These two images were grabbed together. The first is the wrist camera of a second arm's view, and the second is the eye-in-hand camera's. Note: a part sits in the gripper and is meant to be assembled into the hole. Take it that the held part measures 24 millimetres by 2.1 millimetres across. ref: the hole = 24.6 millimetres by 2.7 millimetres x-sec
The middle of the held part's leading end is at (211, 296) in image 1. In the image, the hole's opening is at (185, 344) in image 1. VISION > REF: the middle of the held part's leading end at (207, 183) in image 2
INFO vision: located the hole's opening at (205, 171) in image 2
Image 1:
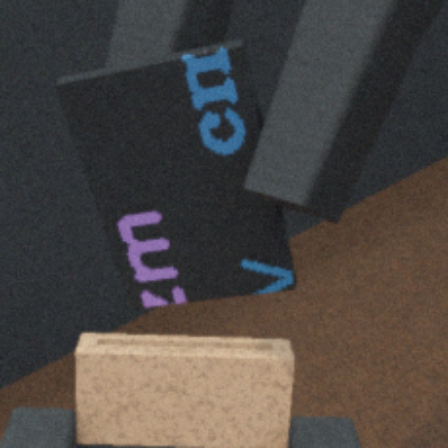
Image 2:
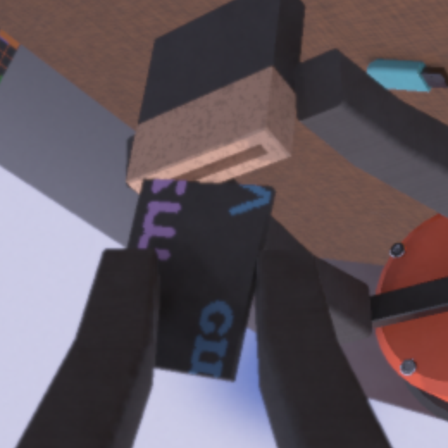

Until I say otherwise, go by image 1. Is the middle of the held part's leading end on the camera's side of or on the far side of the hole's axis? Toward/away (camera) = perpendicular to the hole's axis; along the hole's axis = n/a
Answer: Far side
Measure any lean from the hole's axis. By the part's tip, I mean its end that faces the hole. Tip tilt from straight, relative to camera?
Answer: 13.5° away from the camera.
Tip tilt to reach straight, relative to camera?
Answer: 13.5° toward the camera.
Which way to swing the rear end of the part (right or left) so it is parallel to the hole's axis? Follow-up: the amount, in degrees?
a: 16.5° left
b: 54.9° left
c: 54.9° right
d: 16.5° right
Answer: d
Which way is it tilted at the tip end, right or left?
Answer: right
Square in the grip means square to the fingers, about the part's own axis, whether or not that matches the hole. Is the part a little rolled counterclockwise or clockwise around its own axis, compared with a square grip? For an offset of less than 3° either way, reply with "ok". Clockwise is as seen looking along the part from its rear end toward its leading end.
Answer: Counterclockwise
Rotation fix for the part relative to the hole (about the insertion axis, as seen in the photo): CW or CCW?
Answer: CCW
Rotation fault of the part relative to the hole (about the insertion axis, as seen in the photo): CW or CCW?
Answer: CW
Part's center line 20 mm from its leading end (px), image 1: (173, 158)
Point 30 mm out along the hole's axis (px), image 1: (192, 112)
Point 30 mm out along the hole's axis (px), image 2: (182, 319)
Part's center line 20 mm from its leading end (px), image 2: (181, 299)
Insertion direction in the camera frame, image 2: [0.12, -0.88, 0.46]
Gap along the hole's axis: 6.1 mm
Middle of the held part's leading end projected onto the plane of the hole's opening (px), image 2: (212, 155)
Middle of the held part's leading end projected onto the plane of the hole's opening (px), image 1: (210, 338)
